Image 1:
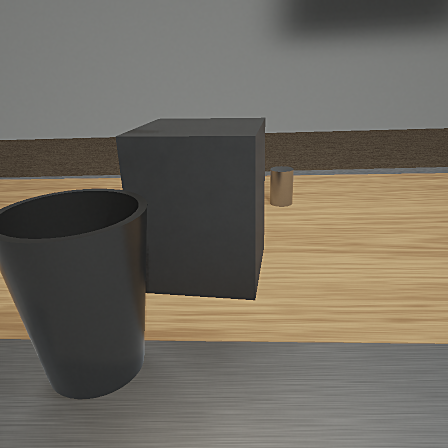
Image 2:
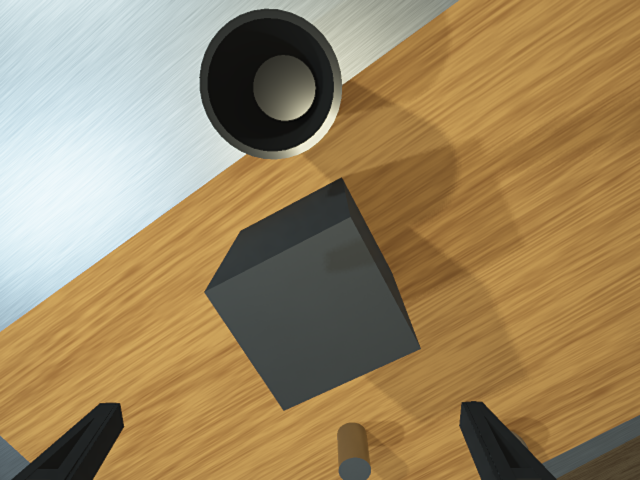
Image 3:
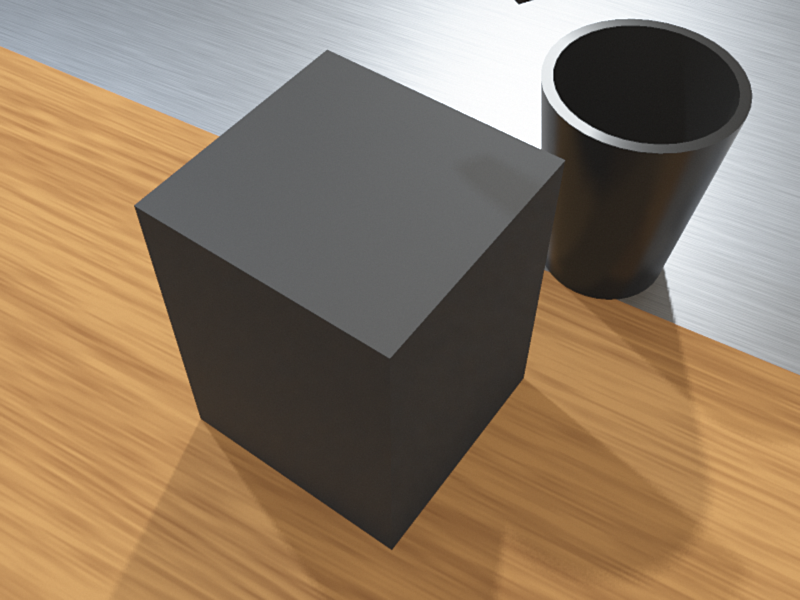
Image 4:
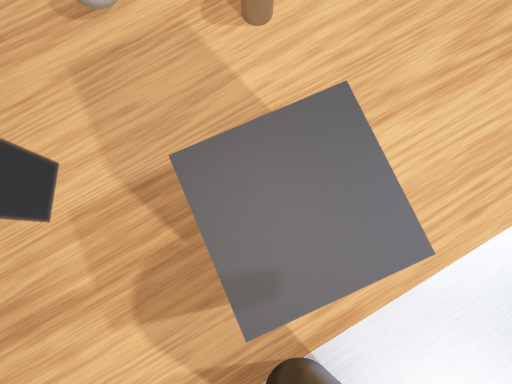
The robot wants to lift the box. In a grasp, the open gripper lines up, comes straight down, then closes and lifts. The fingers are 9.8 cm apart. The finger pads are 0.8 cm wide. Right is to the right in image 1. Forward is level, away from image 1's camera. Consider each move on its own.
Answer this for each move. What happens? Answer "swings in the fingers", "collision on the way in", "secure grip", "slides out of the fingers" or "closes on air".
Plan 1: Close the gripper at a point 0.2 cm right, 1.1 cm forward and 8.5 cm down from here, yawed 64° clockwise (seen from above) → secure grip
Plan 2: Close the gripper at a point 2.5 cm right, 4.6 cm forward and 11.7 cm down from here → slides out of the fingers
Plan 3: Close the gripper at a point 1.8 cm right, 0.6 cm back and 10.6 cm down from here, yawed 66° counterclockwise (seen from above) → slides out of the fingers
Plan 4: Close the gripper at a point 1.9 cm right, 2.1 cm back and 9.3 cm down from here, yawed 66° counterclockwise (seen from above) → slides out of the fingers
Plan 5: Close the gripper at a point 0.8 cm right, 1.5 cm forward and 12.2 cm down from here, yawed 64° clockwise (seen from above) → secure grip
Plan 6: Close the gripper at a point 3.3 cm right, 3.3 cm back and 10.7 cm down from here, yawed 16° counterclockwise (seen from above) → collision on the way in
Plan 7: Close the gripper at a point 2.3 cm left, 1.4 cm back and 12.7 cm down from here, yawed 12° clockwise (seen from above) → slides out of the fingers
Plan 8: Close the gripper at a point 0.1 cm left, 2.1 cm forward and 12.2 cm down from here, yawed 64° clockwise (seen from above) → secure grip
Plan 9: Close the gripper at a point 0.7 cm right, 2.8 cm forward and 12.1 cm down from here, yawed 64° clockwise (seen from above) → collision on the way in
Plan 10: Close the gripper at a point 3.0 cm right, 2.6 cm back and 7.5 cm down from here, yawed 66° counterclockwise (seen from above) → closes on air
